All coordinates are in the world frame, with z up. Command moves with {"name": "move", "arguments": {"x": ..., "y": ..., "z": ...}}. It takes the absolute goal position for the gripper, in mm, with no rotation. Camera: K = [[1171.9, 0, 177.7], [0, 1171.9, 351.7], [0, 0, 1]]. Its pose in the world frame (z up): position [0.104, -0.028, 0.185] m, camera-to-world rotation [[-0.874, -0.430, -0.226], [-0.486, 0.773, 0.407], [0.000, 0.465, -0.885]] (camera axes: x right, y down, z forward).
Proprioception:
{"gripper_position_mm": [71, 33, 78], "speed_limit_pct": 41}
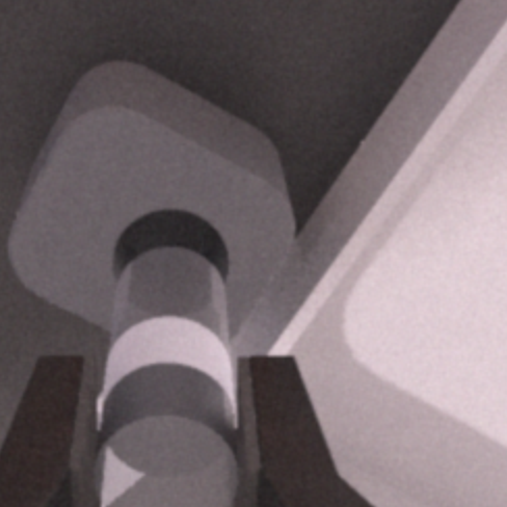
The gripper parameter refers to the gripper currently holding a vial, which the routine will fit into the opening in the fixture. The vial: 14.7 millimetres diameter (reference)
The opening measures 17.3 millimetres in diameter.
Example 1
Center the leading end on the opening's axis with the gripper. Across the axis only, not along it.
{"name": "move", "arguments": {"x": 70, "y": 35, "z": 78}}
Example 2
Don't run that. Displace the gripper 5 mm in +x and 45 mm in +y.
{"name": "move", "arguments": {"x": 76, "y": 78, "z": 78}}
